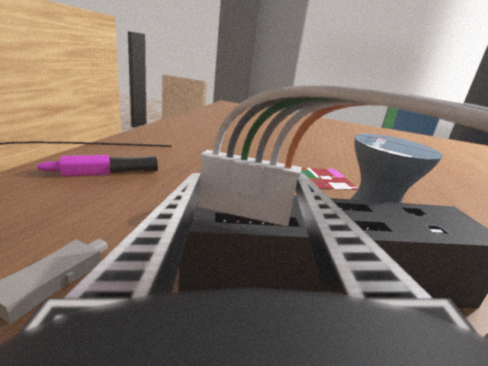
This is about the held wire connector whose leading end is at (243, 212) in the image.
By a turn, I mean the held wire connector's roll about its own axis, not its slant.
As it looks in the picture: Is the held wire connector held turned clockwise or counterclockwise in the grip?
clockwise
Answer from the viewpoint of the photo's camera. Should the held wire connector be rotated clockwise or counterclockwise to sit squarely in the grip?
counterclockwise
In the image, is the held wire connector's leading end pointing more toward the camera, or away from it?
away
